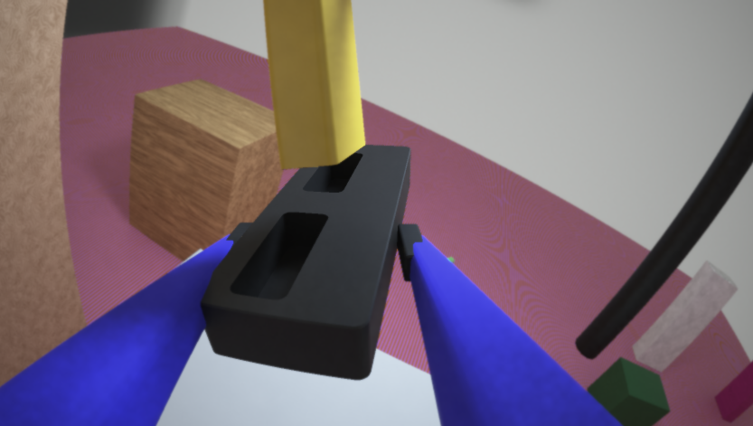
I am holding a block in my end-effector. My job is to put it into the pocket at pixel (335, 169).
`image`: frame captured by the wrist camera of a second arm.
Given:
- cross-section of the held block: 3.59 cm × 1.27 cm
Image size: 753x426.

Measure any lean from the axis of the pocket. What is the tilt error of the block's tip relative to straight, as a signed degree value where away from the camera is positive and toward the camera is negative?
-13°
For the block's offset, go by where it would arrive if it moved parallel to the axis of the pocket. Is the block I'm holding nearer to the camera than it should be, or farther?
It's nearer than it should be.
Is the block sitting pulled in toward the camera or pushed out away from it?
Pulled in toward the camera, 36.5 mm.
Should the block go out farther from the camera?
Yes
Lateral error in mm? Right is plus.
-1.6 mm
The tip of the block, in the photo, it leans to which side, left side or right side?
right
